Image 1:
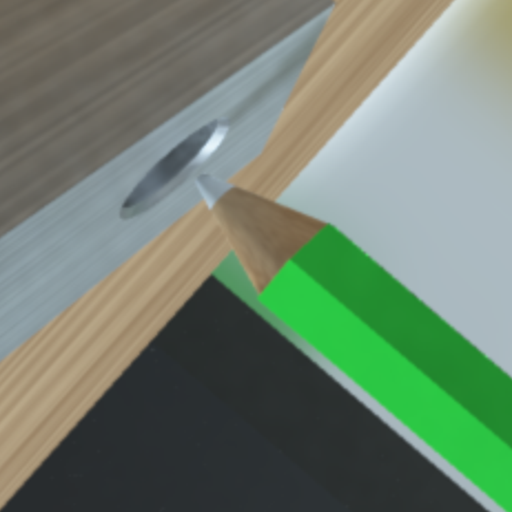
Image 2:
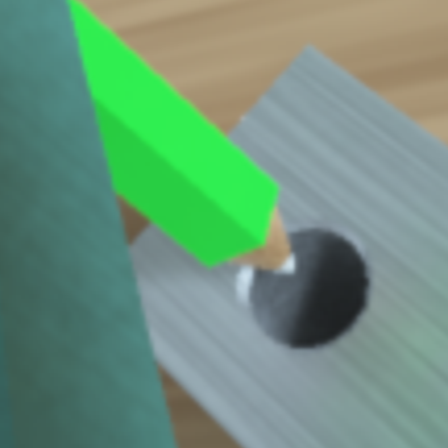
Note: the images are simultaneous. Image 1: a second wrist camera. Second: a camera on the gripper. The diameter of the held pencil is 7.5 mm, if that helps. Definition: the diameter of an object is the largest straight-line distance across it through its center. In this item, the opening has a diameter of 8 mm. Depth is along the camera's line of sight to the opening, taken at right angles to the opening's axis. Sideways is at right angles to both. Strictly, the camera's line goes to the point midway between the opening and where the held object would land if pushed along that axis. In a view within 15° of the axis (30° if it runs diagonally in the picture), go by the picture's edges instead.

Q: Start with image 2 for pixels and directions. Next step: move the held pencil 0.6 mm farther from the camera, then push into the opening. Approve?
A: Not yet. That move goes the wrong way. Shift the held pencil 0.6 mm closer to the camera. Then guide it straight in.
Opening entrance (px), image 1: (177, 167)
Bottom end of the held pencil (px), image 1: (199, 177)
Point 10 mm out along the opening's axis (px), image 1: (283, 258)
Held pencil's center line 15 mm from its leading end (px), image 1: (357, 312)
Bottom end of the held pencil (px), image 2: (289, 267)
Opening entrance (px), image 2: (303, 284)
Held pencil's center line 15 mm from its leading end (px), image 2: (179, 171)
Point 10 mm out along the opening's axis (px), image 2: (233, 223)
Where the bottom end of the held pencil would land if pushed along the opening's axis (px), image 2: (299, 276)
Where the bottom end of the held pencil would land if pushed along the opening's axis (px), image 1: (183, 163)
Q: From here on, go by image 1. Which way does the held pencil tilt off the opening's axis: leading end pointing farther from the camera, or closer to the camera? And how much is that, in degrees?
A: 0°
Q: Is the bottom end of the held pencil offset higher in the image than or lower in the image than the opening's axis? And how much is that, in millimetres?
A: 0.4 mm higher
